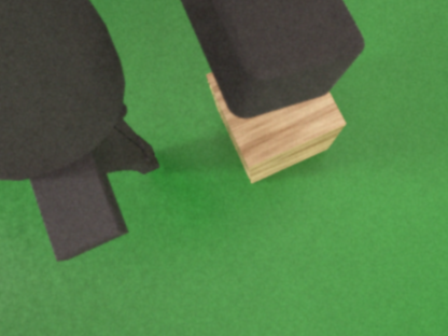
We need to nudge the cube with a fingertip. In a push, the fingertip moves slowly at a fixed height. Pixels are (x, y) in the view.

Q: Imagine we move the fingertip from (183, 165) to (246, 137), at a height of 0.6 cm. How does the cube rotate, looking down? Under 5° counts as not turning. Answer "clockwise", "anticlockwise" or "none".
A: none

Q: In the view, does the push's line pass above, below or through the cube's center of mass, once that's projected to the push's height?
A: Through it

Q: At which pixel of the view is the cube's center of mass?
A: (273, 115)
